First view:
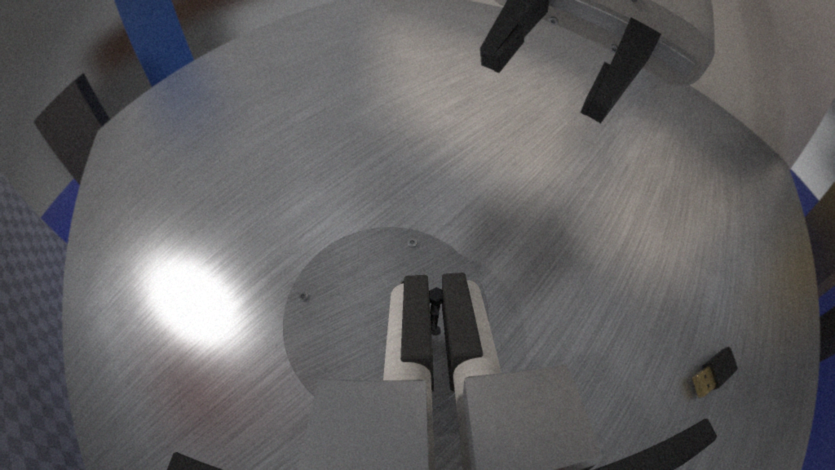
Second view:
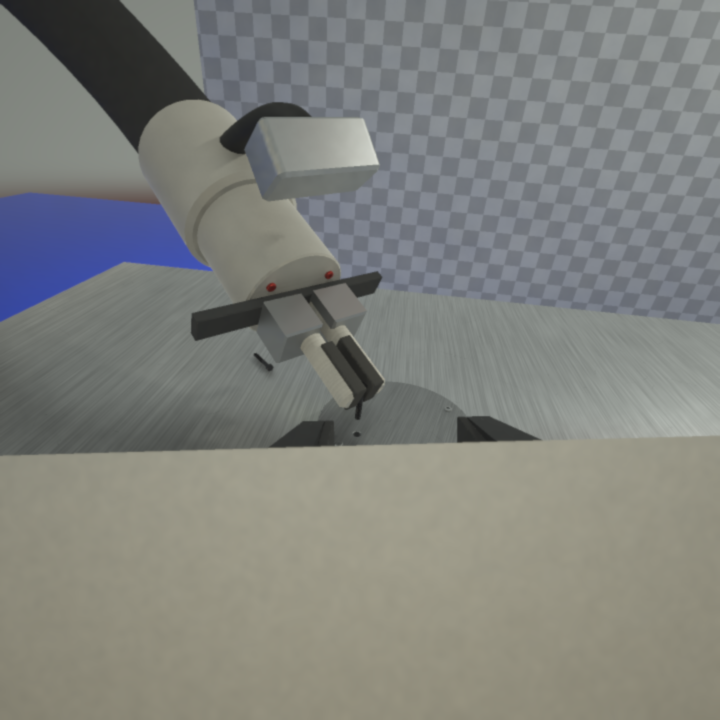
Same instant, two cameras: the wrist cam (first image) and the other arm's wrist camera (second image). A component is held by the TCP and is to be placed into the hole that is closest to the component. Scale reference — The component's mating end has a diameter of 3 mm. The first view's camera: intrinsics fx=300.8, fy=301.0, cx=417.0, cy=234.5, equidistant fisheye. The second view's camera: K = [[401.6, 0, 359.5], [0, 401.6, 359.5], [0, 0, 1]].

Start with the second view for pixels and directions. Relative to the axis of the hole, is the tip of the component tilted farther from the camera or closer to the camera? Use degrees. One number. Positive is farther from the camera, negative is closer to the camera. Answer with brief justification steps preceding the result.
Tip at (357, 418)
10 mm back along its center line: (359, 403)
If it were straight, that would be at (358, 402)
The difference has a component of 1.6 px closer to the camera
At about 1.26 px/mm, that's 1.6 / 1.26 = 1.3 mm
Its tail end leans asin(1.3 / 10) = 7° that way, so its tip points farther from the camera
So: 7

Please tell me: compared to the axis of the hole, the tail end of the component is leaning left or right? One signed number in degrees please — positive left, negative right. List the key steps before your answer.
Tip at (357, 418)
10 mm back along its center line: (359, 403)
If it were straight, that would be at (358, 402)
The difference has a component of 0.8 px right
At about 2.06 px/mm, that's 0.8 / 2.06 = 0.4 mm
Its tail end leans asin(0.4 / 10) = 2° that way, so its tip points left
So: -2

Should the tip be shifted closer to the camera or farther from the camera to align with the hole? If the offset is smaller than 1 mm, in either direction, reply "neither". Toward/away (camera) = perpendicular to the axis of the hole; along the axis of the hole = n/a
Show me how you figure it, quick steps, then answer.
The second view: tip at (357, 418), hole at (356, 433)
The first view: tip at (432, 327), hole at (435, 330)
Let g be the gap along the axis, d the offset away from the second view's camera, and s the offset to the right in the second view
s ≈ -0.2 mm
In the second view it looks 7.8 mm out along the axis: 0.75 g + 0.66 d = 7.8
In the first view it looks 1.0 mm out along the axis: 0.29 g - 0.75 d + 0.59 s = 1.0
Solving: g = 8.7 mm, d = 1.9 mm
So: closer

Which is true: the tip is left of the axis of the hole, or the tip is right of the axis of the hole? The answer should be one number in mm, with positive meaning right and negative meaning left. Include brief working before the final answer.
Tip at (357, 418), hole at (356, 433)
Gap along the axis ≈ 8.7 mm
Pushed straight in, it lands at (356, 431)
Its miss has a component of 0.5 px left
Scale that way ≈ 1.97 px/mm
Offset = 0.5 / 1.97 = 0.3 mm
So: -0.3

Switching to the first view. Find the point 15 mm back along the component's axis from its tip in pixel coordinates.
(435, 306)

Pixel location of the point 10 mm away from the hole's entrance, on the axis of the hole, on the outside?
(435, 321)

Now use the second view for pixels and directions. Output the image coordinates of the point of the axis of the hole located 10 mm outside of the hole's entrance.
(358, 418)

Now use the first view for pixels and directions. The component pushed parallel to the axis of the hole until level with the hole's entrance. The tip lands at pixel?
(432, 334)

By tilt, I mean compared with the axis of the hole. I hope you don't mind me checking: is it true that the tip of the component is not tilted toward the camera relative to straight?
No

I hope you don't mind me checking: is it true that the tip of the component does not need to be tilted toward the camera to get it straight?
Yes

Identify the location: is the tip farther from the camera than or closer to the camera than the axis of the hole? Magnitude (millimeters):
1.7 mm closer

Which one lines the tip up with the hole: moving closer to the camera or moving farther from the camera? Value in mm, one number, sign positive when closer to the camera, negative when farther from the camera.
-1.7
